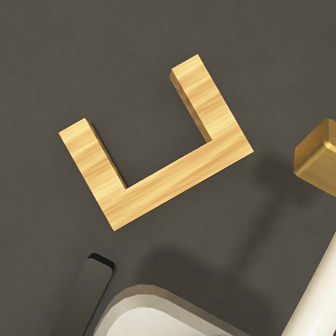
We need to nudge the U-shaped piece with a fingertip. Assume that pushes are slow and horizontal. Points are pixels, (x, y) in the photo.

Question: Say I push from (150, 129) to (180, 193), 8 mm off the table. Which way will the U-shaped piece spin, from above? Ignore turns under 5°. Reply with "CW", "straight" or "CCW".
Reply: straight
